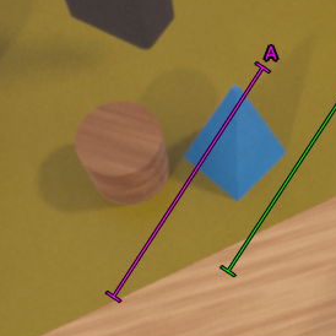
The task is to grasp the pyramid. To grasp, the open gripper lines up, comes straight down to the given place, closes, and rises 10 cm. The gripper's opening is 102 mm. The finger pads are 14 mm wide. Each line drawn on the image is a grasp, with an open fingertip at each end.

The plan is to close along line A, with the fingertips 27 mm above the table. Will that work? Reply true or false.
true
